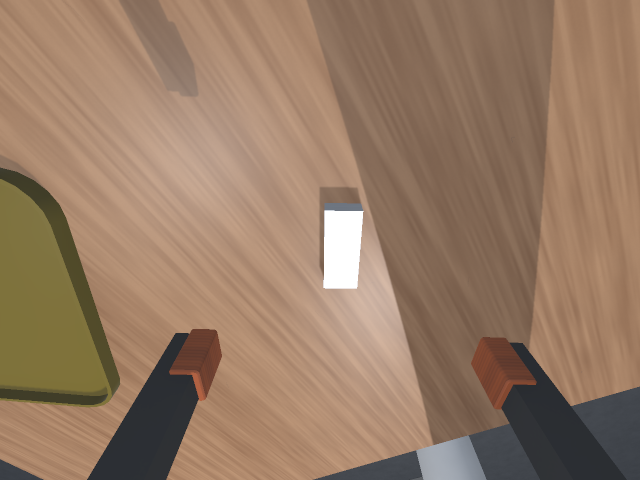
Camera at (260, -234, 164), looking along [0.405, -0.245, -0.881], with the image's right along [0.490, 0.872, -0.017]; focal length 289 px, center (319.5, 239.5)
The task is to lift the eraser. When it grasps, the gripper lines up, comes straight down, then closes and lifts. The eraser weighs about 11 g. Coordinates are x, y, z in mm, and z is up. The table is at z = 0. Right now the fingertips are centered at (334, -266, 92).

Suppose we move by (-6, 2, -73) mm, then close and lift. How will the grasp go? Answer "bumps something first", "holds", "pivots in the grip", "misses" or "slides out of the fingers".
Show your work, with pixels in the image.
Open fingertips: (257, 233) and (415, 238)
Their height above the table: 19 mm
Way in: clear.
Between the pads: nothing. They close 7 mm short of it.
Answer: misses
